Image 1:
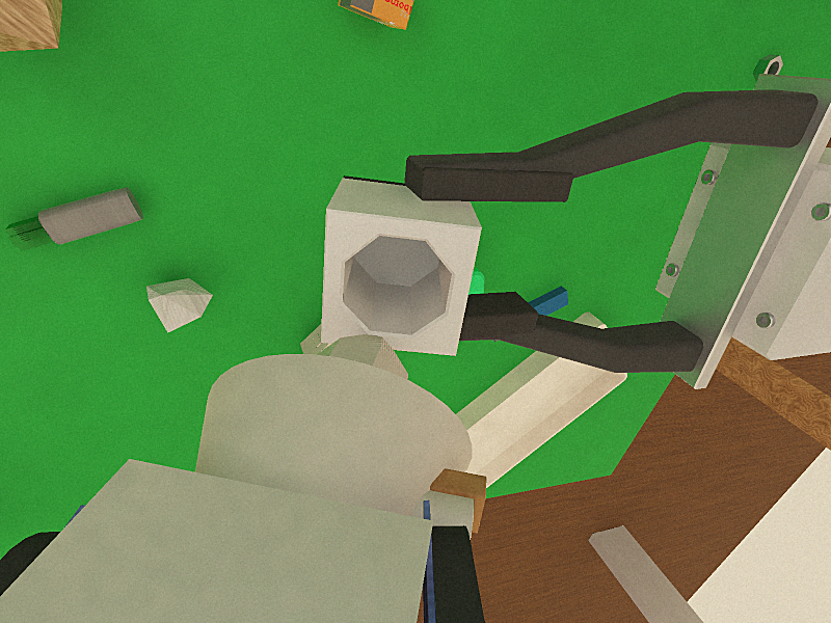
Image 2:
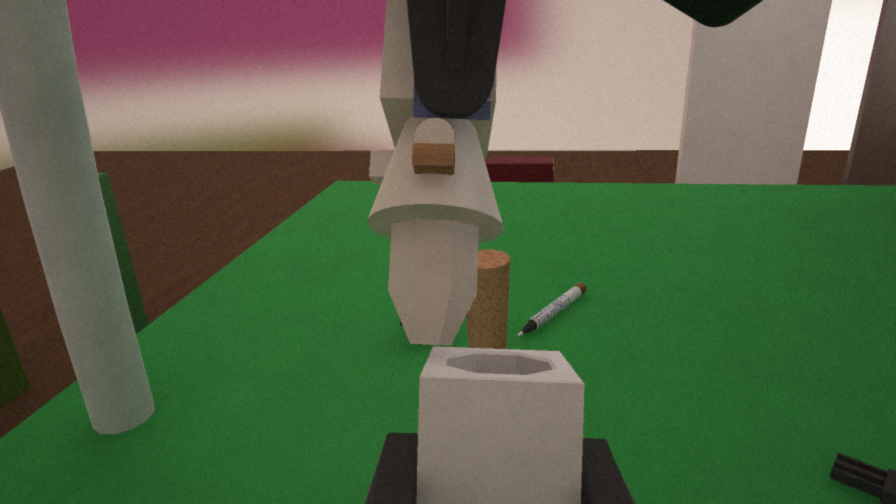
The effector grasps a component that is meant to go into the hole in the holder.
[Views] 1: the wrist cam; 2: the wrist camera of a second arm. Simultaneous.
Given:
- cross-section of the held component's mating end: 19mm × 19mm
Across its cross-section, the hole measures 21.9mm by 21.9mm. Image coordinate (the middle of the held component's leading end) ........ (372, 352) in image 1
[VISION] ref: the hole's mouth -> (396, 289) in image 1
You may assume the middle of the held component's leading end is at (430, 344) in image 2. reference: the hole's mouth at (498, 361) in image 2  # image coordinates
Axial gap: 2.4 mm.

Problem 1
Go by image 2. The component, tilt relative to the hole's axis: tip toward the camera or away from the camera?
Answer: toward

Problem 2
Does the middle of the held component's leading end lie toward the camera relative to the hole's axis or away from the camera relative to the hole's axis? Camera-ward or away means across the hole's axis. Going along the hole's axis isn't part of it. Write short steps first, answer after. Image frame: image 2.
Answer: Image 2: tip at (430, 344), hole at (498, 361)
Image 1: tip at (372, 352), hole at (396, 289)
Let g be the gap along the axis, d the offset away from image 2's camera, and s the offset to the right in image 2
s ≈ -14.5 mm
In image 2 it looks 2.9 mm out along the axis: 0.98 g + 0.2 d + 0.01 s = 2.9
In image 1 it looks -4.6 mm across the axis (right is positive): -1.0 d + 0.05 s = -4.6
Solving: g = 2.3 mm, d = 3.9 mm
Answer: away

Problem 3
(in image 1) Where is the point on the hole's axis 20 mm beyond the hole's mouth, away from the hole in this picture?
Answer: (394, 340)

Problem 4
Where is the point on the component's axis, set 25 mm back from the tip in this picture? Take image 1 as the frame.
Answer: (337, 429)

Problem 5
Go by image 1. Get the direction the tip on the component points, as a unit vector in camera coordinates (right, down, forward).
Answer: [0.16, -0.44, 0.88]

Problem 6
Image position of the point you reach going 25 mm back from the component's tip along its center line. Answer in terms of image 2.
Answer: (435, 231)

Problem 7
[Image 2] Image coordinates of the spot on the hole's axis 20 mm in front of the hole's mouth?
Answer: (501, 266)

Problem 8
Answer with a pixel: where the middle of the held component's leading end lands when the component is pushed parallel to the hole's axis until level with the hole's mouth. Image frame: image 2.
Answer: (430, 355)

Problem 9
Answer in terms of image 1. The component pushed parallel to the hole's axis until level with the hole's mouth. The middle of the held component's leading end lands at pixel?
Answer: (373, 346)
